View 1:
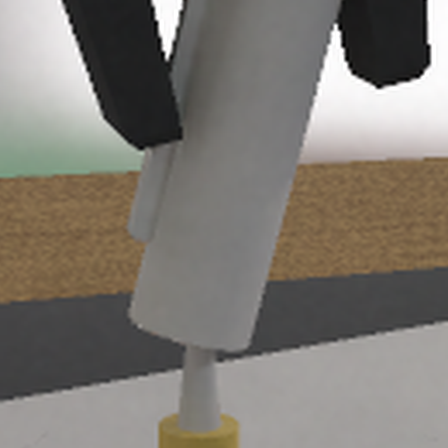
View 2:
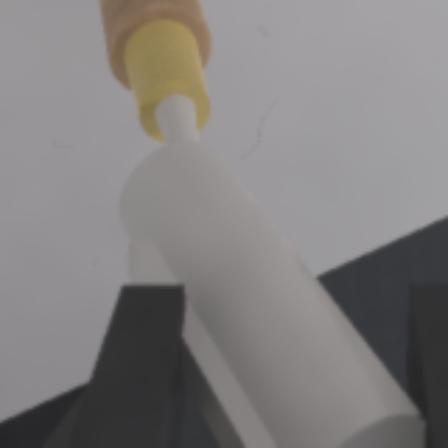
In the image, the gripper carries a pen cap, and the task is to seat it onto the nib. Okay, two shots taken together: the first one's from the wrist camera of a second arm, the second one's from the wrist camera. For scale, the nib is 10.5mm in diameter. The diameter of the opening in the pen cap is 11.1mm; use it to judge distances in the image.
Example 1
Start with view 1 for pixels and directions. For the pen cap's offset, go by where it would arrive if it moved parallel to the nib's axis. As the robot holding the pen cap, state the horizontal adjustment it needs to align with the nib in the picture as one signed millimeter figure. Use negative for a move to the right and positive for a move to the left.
-1.3 mm
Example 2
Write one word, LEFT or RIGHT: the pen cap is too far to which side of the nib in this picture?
LEFT
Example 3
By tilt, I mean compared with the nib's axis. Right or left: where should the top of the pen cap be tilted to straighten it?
left
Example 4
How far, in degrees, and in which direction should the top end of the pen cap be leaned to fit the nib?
14° to the left
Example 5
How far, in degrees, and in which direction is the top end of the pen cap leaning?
14° to the right
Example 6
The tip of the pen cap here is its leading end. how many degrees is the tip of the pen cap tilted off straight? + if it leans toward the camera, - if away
+4°
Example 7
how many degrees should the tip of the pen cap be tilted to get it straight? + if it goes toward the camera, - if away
-4°
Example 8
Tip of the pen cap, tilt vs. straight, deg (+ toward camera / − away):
4°
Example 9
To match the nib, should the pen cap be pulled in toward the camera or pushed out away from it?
Pushed out
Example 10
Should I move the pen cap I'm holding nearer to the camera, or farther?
I should move it farther.
